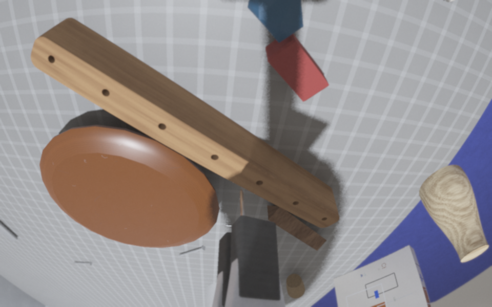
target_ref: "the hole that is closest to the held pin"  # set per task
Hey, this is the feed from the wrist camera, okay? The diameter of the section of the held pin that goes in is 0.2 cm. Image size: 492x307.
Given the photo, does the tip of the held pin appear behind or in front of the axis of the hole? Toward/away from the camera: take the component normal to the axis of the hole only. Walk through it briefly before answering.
Tip at (241, 188), hole at (259, 182)
Gap along the axis ≈ 6.1 mm
Pushed straight in, it lands at (241, 179)
Its miss has a component of 4.0 px toward the viewer
Scale that way ≈ 1.26 px/mm
Offset = 4.0 / 1.26 = 3.2 mm
=> In front
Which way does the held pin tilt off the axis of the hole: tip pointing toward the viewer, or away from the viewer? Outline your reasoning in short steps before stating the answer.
If it were straight, the held pin would be seen about 51° from end-on
It's seen about 46° from end-on
Its tail end leans 51 - 46 = 5° toward the viewer, so its tip points away from the viewer
=> Away
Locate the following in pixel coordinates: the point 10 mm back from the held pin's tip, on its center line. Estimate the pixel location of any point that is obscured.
(242, 204)
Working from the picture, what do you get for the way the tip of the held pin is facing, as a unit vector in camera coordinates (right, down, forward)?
[-0.05, -0.63, 0.78]
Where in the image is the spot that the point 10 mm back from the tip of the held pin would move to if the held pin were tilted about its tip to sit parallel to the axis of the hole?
(241, 205)
